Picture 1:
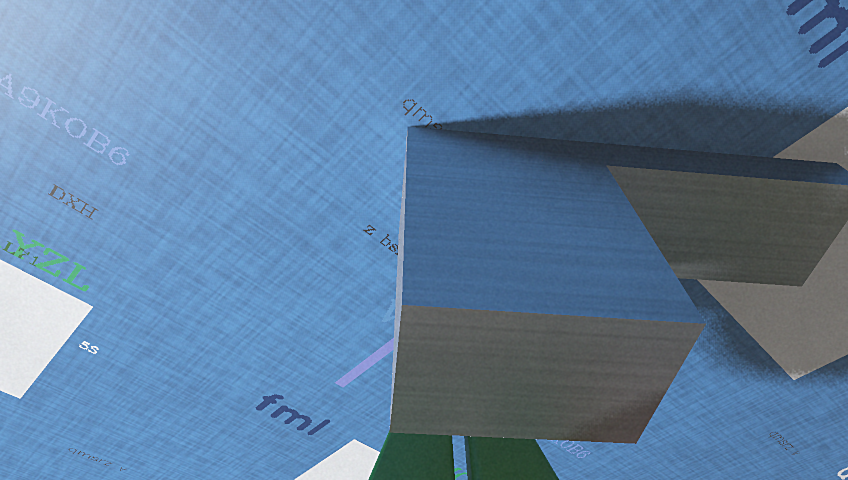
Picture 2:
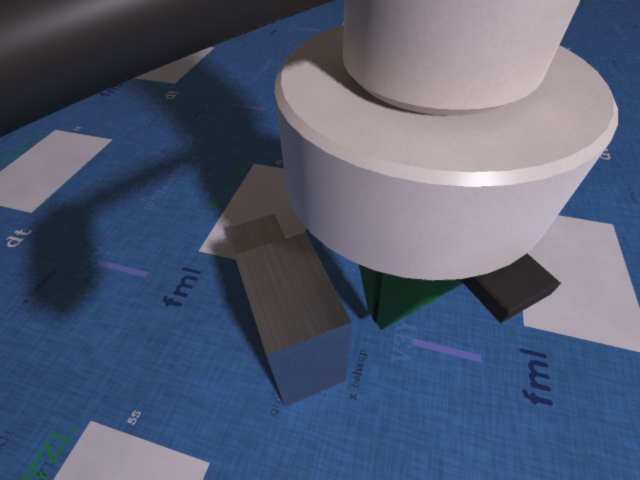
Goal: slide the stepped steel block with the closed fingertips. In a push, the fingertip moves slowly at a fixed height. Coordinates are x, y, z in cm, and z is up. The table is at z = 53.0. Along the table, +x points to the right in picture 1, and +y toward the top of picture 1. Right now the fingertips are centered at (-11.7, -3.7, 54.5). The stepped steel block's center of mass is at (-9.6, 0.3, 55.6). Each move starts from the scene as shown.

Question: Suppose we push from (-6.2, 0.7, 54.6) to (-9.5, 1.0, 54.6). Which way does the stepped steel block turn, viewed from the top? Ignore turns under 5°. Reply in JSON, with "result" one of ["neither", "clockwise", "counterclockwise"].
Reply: {"result": "counterclockwise"}

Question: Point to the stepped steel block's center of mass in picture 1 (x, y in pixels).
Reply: (555, 252)

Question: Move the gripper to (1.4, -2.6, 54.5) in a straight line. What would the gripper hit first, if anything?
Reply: Nothing
